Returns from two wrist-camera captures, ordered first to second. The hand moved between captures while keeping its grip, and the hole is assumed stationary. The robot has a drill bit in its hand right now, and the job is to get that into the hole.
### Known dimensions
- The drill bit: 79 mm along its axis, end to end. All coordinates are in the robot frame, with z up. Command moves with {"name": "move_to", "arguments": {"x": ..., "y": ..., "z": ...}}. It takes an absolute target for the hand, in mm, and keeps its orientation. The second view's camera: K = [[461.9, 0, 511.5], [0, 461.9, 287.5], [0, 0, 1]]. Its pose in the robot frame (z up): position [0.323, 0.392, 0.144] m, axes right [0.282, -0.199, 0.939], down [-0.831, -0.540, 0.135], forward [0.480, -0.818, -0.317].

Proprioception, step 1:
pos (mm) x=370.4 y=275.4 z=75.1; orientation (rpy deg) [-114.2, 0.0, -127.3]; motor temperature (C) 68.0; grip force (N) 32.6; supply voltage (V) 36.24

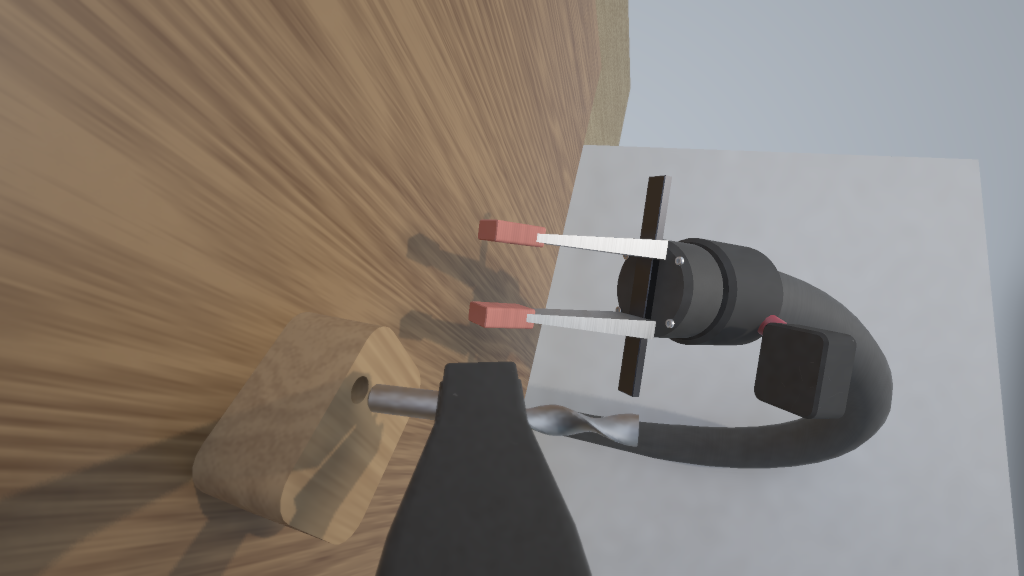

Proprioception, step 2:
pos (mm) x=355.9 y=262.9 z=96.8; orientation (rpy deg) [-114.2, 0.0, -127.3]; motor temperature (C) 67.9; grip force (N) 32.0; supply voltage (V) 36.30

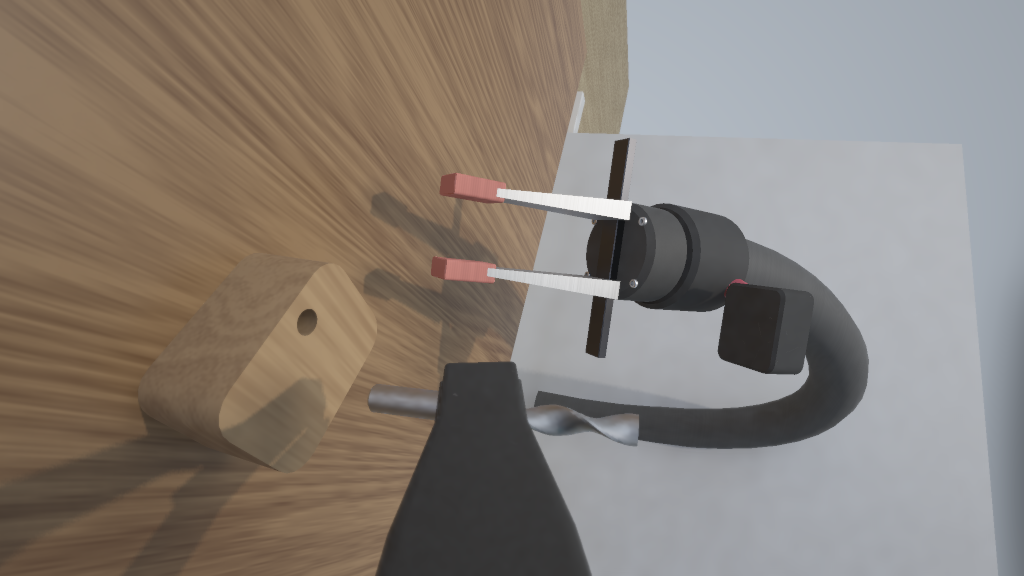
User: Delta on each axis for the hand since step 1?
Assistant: x=-14.5 y=-12.5 z=21.7
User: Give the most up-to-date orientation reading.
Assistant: [-114.2, 0.0, -127.3]
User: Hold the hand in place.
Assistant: {"name": "move_to", "arguments": {"x": 355.9, "y": 262.9, "z": 96.8}}
